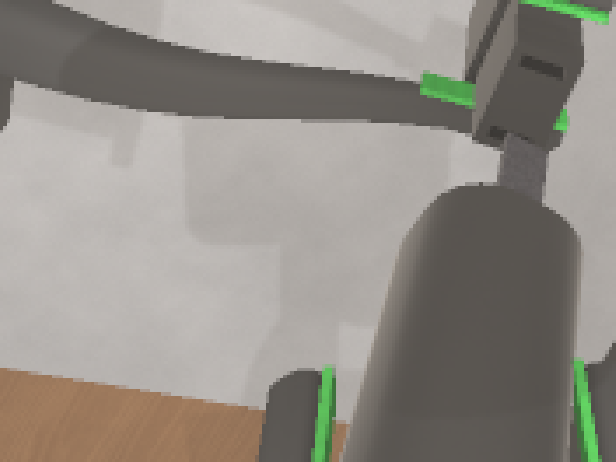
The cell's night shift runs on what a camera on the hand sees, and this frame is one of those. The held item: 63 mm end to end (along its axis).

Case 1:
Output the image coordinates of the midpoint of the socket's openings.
x=527, y=102
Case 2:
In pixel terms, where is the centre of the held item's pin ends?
x=503, y=173
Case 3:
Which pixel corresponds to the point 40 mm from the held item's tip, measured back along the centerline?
x=463, y=402
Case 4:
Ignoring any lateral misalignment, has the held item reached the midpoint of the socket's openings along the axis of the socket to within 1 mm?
No
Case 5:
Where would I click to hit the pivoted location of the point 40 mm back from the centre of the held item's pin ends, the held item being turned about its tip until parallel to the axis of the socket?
x=498, y=395
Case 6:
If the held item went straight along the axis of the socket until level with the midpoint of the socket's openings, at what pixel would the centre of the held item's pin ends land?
x=504, y=148
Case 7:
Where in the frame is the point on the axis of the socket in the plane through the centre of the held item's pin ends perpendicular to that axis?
x=527, y=127
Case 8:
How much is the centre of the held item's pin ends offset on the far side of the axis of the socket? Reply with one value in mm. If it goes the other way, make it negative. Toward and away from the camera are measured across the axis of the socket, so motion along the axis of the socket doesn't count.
8
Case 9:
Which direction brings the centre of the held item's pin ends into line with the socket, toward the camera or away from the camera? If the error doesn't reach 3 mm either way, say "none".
Toward
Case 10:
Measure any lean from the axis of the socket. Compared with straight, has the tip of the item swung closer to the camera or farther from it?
closer
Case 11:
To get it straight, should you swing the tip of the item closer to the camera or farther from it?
farther
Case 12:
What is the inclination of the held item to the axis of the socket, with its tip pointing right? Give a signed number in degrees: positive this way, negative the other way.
6
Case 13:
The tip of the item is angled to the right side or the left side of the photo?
It is angled to the right side.
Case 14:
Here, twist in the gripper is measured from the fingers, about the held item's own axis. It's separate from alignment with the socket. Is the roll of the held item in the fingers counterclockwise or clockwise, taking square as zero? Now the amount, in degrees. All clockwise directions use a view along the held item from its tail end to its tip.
Clockwise, 30°
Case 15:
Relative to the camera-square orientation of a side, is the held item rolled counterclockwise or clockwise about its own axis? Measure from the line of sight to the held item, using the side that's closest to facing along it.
Clockwise
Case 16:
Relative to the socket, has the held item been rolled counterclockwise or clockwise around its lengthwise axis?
Clockwise
